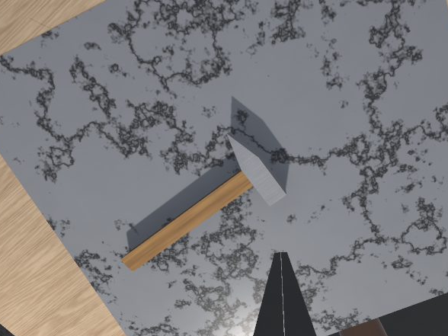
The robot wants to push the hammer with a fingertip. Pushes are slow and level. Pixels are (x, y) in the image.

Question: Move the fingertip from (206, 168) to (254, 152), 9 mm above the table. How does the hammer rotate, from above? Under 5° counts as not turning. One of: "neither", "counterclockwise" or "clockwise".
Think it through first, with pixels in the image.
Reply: In the image, it goes mostly right.
The center of mass is at (250, 178).
The push's line passes above the center of mass.
Pushing right, above the center of mass, turns it clockwise.
Answer: clockwise
